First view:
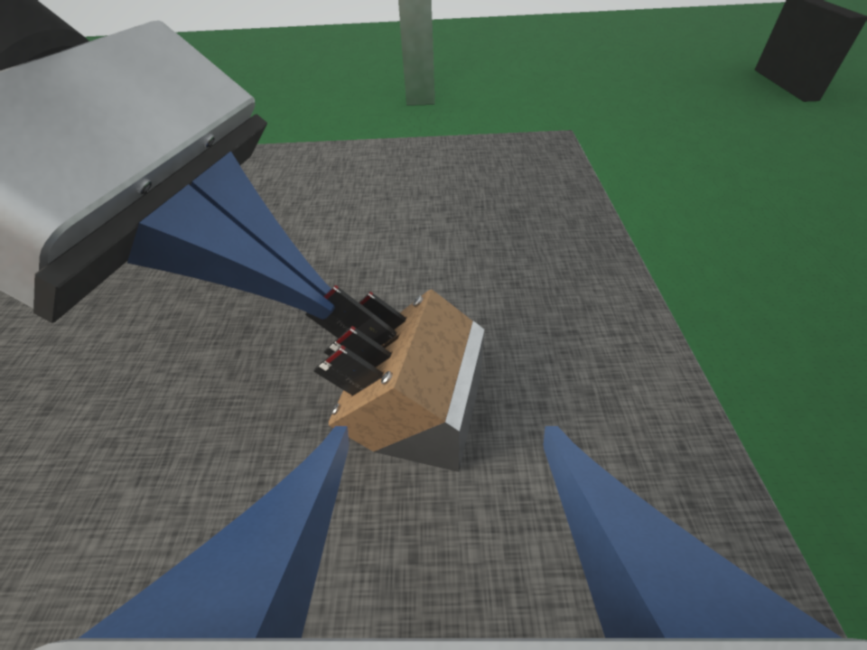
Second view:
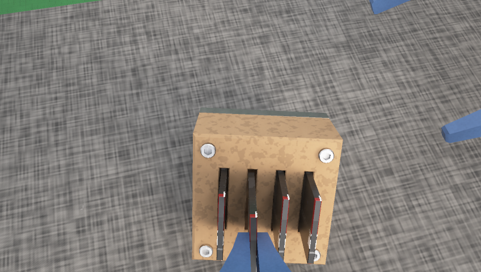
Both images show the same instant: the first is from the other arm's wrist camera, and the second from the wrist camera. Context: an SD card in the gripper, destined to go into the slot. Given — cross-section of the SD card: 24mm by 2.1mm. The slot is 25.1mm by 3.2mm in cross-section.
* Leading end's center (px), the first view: (380, 345)
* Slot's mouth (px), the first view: (383, 347)
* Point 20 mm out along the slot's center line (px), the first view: (345, 321)
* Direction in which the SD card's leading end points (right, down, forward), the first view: [0.73, 0.59, 0.36]
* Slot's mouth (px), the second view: (250, 200)
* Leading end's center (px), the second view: (251, 203)
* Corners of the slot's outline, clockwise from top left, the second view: (248, 169), (257, 169), (253, 230), (244, 230)
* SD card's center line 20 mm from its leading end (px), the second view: (252, 232)
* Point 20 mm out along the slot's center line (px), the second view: (252, 232)
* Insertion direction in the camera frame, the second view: [0.00, -0.35, 0.94]
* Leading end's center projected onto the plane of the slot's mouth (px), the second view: (250, 200)
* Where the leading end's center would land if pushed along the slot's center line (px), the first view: (383, 347)
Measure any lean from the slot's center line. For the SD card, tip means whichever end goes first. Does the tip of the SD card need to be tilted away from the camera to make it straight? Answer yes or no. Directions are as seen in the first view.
no
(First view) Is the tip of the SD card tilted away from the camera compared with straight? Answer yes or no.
yes
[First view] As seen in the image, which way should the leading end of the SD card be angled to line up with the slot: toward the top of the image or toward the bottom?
top
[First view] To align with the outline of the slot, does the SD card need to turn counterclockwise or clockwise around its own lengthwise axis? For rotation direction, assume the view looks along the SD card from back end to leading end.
Clockwise
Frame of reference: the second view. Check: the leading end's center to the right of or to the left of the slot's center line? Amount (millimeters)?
0.1 mm right
